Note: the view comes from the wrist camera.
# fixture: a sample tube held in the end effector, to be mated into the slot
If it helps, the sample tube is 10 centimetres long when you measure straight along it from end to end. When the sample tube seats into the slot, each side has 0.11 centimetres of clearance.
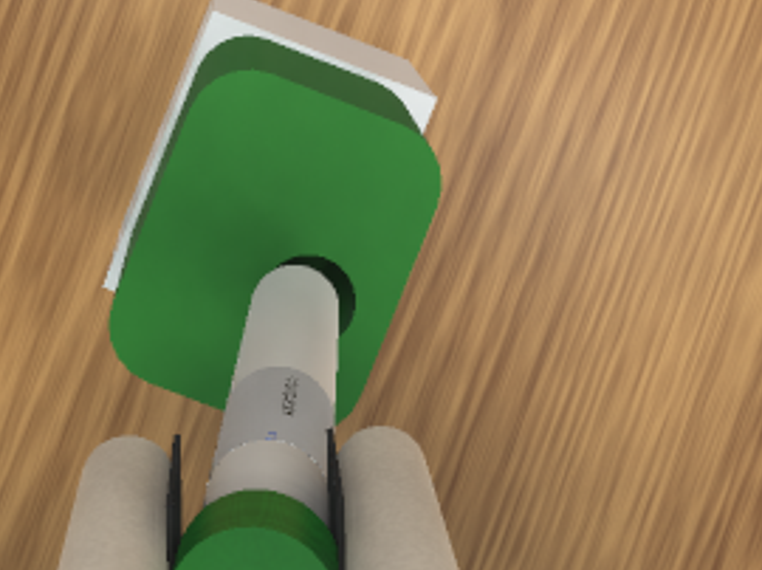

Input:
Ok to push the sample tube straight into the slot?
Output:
No. Swing the sample tube's back end 5° to the right, pivoting on its tip. Shift the sample tube 2.5 mm to the right and 3.7 mm further from the camera. Then guide it straight in.

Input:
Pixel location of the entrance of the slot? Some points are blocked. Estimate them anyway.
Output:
(308, 302)

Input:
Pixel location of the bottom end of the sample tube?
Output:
(295, 306)

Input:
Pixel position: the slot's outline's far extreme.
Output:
(314, 348)

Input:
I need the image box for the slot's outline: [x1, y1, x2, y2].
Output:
[260, 254, 355, 349]

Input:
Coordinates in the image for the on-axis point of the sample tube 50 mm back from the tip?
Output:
(279, 421)

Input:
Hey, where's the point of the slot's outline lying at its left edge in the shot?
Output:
(260, 308)

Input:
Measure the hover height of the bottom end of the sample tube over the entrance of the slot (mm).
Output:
12.1 mm

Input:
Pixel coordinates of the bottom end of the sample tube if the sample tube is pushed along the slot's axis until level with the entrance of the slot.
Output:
(292, 285)
